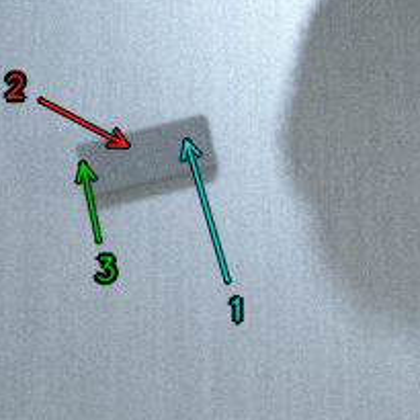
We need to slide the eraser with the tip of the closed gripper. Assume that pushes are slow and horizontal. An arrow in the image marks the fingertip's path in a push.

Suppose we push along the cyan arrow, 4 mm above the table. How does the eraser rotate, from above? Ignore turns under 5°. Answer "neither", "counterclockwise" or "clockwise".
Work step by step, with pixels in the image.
The push goes from [227, 281] to [186, 141].
In the image, it goes mostly up.
The center of mass is at [148, 156].
The push's line passes right of the center of mass.
Pushing up, right of the center of mass, turns it counterclockwise.
Answer: counterclockwise
